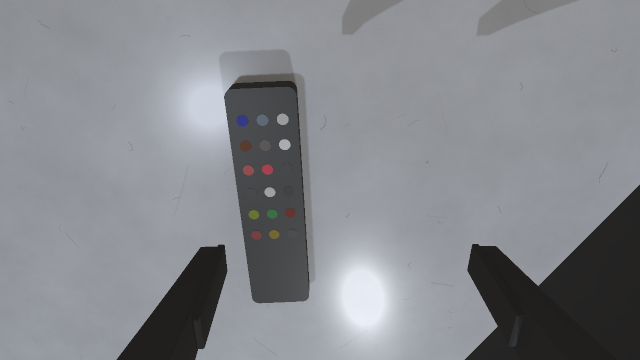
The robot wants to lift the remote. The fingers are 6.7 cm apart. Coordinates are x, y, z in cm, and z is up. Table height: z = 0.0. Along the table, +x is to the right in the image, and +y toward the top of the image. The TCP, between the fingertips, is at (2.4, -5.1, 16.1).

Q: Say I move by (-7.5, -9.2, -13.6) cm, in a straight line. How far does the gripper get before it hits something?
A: All the way
